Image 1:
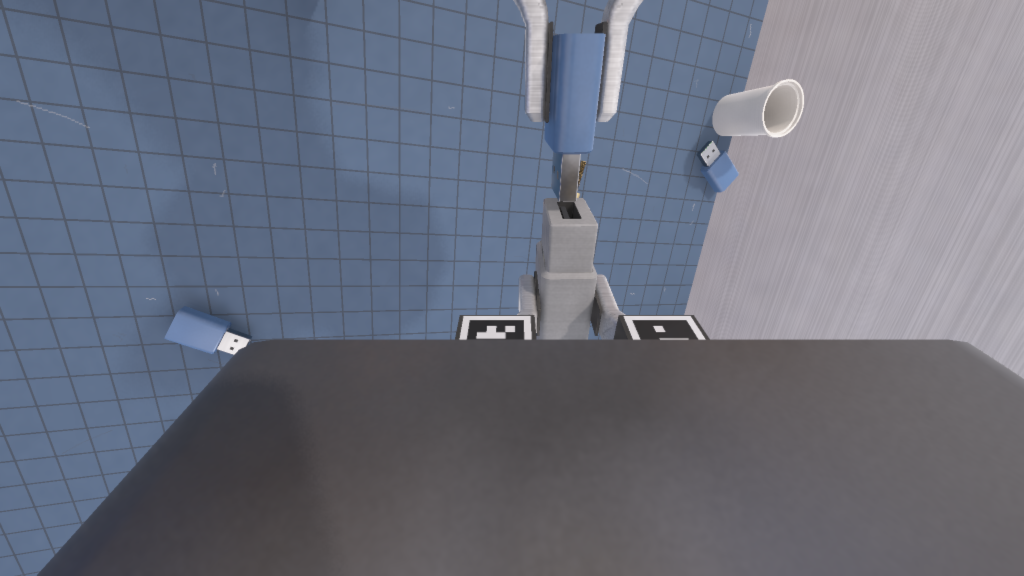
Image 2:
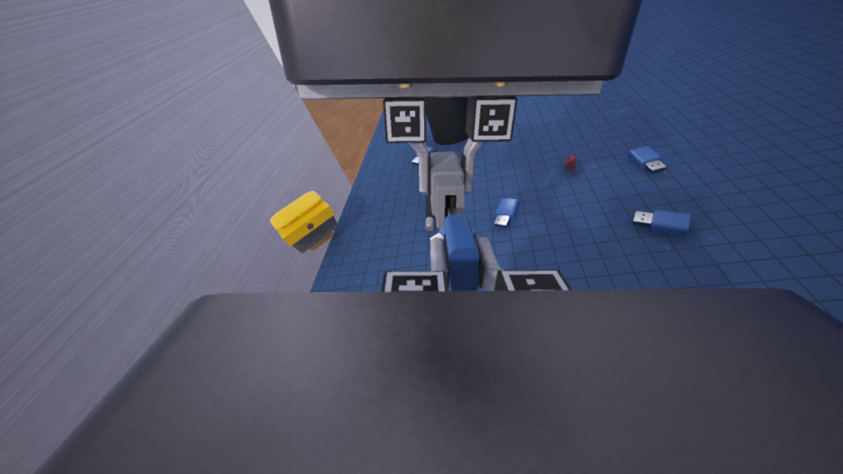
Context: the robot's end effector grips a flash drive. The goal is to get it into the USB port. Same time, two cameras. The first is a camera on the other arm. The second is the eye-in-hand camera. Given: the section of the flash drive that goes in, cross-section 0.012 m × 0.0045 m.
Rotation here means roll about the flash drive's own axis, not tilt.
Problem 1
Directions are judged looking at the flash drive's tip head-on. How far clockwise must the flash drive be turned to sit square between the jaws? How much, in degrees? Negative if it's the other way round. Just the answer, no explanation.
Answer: -4.9
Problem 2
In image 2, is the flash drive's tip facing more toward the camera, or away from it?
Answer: away
